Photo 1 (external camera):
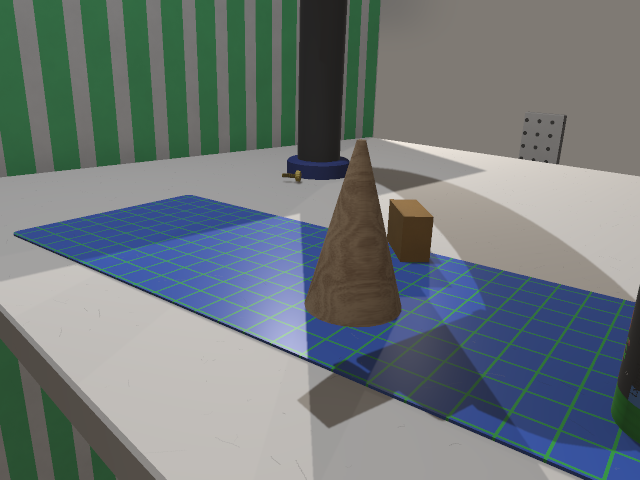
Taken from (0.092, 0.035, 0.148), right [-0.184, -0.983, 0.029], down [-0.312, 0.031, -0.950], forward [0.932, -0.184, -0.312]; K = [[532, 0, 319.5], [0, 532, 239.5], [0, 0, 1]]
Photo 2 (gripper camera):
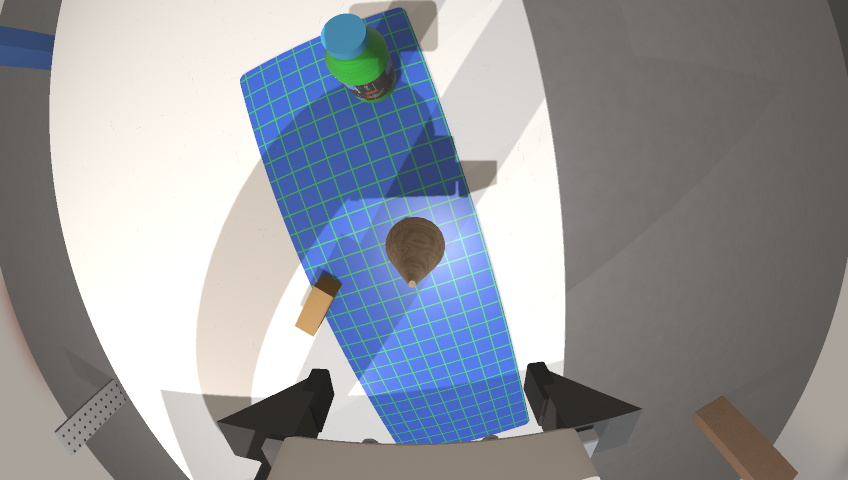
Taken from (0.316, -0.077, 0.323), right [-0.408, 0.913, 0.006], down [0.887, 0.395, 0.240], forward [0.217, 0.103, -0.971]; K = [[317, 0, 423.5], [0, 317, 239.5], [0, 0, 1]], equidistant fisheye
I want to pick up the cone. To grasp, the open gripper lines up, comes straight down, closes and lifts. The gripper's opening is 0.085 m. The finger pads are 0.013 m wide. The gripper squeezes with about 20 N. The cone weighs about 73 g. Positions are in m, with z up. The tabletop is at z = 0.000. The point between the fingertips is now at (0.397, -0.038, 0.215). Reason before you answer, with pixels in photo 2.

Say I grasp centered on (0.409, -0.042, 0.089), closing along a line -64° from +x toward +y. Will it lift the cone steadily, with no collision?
Open fingertips: (362, 291) and (468, 288)
Their height above the table: 0.089 m
Way in: clear.
The fingers overlap it by 0.005 m from their tips.
They only catch its edge, so the first finger pushes it aside.
Answer: No.
